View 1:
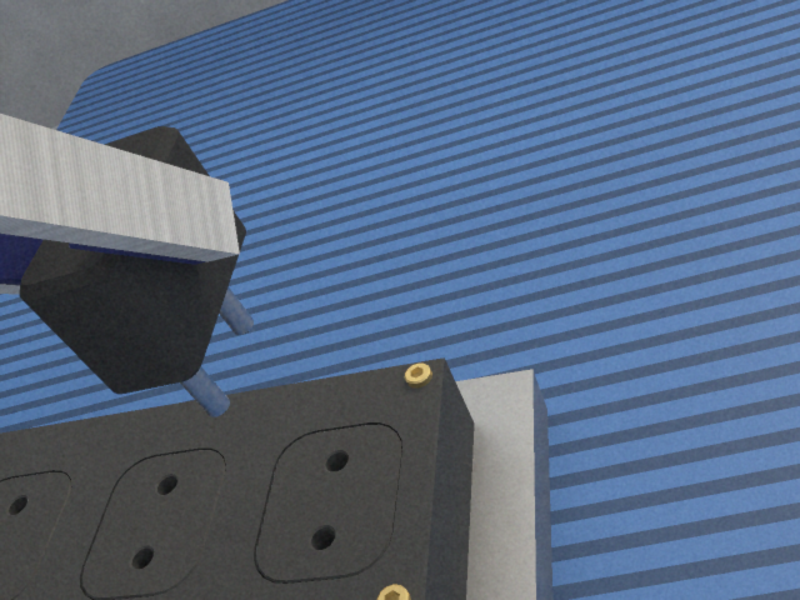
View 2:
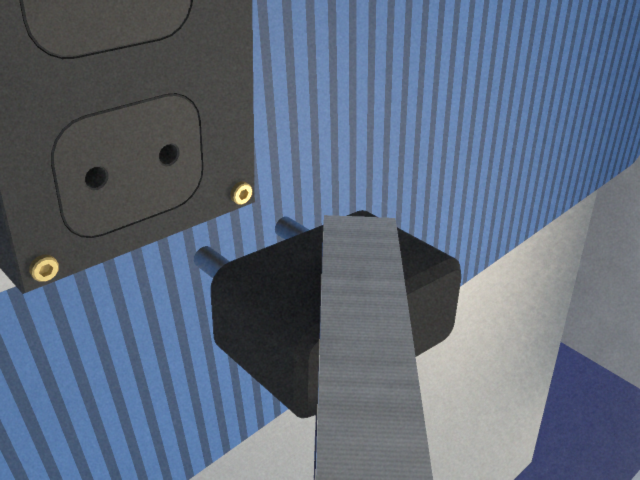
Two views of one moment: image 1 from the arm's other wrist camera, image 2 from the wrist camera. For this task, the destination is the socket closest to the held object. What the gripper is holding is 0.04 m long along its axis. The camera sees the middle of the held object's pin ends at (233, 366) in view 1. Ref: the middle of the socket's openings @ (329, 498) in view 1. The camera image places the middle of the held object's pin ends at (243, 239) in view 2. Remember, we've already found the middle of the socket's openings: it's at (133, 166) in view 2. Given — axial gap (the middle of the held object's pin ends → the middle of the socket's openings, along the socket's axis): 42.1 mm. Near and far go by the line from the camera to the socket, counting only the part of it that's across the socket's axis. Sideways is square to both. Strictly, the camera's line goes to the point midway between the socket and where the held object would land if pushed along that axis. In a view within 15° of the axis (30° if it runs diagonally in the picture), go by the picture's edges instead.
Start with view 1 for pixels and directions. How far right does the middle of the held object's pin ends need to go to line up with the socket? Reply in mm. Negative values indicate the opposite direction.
1
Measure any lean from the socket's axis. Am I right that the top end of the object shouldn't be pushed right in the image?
No
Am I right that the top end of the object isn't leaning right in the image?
Yes
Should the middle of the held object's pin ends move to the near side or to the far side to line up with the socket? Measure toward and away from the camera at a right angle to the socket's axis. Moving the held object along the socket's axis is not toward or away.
Near side
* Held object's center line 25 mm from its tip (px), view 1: (154, 270)
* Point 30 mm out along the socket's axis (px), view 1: (267, 408)
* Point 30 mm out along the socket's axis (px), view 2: (208, 219)
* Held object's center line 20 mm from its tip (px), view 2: (308, 284)
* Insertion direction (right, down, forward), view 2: [-0.67, -0.44, 0.60]
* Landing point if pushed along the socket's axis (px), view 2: (133, 161)
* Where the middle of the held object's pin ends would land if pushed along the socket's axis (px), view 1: (324, 498)
